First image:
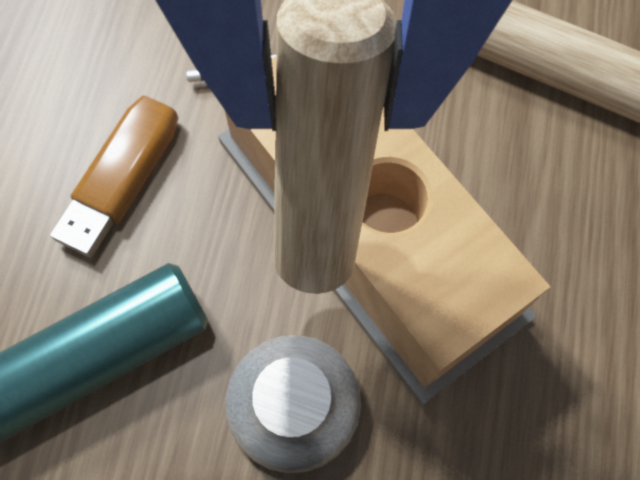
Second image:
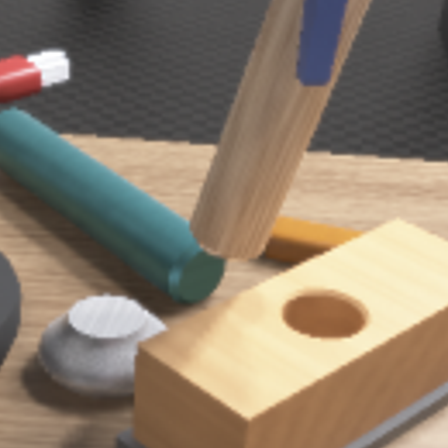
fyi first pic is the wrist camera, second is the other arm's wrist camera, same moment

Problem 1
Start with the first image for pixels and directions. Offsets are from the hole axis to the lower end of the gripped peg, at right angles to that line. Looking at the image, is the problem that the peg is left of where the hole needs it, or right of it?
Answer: It's left of it.
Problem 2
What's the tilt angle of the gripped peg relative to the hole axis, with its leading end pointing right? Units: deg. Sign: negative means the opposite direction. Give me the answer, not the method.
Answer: -2
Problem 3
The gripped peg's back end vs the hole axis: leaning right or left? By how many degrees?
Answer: right, 2°
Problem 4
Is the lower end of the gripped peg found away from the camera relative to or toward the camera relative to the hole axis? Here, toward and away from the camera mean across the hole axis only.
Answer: toward
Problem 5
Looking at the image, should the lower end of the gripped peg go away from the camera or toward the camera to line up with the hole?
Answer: away
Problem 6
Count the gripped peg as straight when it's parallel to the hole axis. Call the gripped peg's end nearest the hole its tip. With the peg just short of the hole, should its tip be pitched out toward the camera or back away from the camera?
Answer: Back away from the camera
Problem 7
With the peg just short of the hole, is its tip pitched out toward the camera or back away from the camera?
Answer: Out toward the camera
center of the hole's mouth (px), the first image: [389, 195]
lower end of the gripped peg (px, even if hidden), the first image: [314, 263]
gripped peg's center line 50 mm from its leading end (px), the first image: [329, 102]
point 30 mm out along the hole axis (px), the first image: [402, 136]
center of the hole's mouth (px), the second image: [323, 312]
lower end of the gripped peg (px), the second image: [223, 242]
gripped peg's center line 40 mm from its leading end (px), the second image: [286, 85]
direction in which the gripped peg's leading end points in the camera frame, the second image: [-0.29, 0.75, 0.59]
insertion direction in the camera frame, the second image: [-0.03, 0.81, 0.59]
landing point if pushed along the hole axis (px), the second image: [221, 272]
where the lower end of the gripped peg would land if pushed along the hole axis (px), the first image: [314, 274]
